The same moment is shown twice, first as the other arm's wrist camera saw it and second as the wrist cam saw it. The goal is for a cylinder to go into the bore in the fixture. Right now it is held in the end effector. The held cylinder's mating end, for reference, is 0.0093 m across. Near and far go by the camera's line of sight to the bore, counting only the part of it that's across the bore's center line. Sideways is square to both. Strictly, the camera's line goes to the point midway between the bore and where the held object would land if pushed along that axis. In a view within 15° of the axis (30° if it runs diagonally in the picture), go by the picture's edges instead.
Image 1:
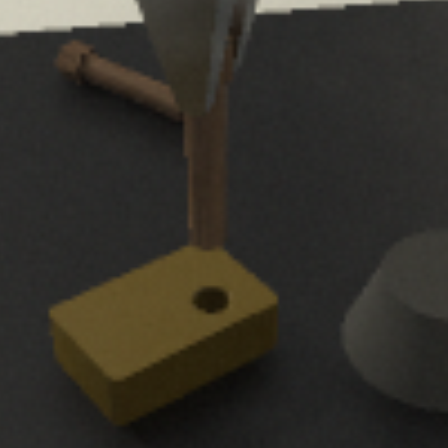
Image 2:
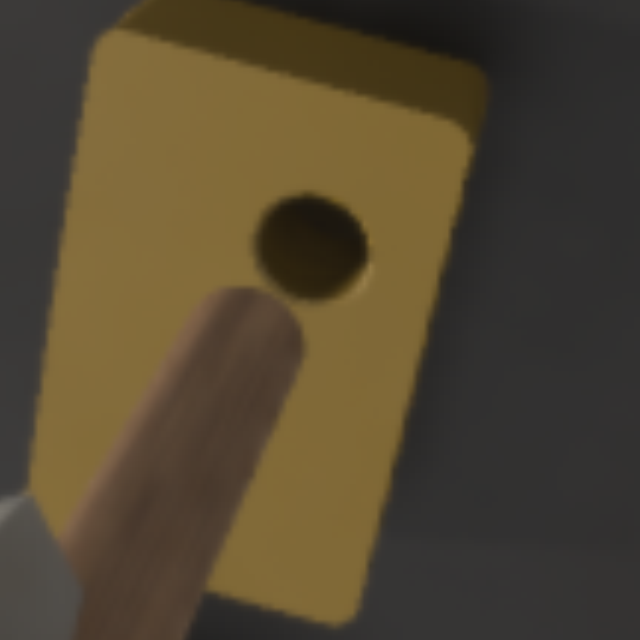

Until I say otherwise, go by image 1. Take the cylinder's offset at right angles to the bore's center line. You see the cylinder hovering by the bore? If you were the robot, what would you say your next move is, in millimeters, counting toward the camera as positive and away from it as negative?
+1.3 mm
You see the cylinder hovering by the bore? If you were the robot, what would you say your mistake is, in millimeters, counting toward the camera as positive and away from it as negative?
-1.3 mm
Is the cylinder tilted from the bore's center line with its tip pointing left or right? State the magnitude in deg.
0°
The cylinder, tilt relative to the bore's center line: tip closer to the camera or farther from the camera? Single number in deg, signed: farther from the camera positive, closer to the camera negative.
0
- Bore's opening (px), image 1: (211, 299)
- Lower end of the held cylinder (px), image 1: (207, 238)
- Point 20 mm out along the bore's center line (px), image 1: (211, 238)
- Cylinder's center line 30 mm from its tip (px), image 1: (206, 138)
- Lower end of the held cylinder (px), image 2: (245, 342)
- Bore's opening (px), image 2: (312, 251)
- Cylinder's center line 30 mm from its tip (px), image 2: (135, 557)
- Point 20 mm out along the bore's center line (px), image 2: (261, 354)
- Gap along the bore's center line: 19.0 mm
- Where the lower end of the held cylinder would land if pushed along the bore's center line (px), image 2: (295, 245)
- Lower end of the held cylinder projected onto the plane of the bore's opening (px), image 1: (208, 296)
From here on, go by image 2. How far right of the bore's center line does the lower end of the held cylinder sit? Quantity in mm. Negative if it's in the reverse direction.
-1.5
